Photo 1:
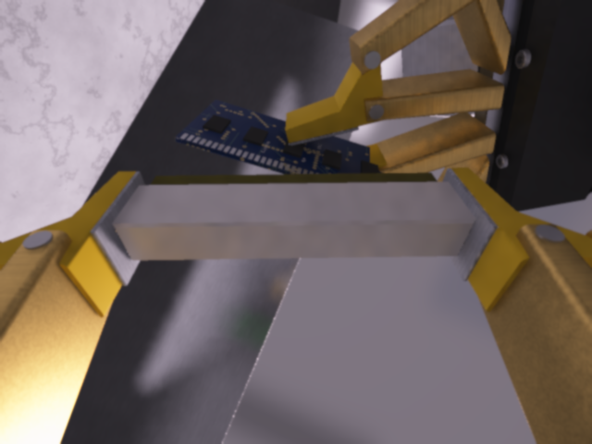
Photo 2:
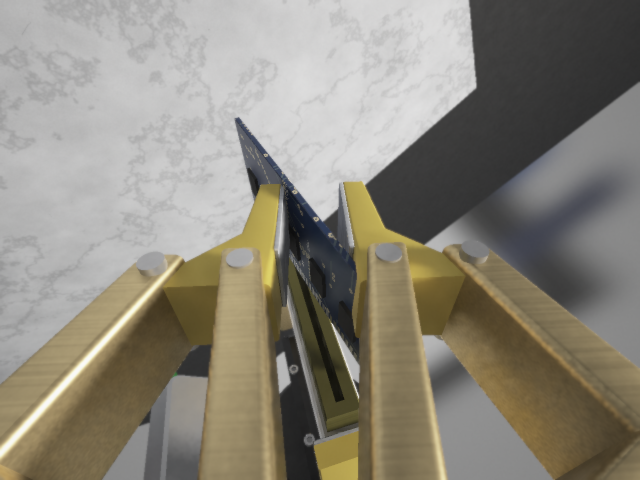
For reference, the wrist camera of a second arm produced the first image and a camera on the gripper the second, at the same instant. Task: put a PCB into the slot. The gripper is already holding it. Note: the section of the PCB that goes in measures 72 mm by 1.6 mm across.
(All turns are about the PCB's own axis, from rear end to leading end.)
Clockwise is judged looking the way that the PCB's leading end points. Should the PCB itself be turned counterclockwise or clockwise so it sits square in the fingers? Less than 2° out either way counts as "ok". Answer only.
Clockwise
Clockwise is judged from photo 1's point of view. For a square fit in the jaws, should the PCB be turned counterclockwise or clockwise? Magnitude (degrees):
28° counterclockwise
